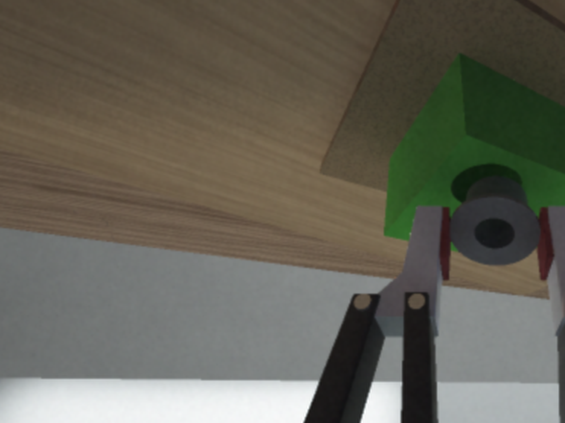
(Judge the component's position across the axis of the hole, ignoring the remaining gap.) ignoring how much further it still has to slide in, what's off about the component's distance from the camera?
it's too far

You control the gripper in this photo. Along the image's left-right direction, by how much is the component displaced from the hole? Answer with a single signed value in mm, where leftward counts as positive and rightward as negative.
-3 mm

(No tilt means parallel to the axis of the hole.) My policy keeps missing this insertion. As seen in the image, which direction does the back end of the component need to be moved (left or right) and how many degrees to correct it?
Right, 7 degrees

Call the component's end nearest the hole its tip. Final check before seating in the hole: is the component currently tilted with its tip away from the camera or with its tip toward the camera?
It is tilted with its tip 18° away from the camera.

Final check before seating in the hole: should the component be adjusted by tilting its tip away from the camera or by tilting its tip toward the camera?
It should be adjusted by tilting its tip 18° toward the camera.

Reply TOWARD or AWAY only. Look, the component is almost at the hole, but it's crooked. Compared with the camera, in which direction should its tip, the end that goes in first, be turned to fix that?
TOWARD
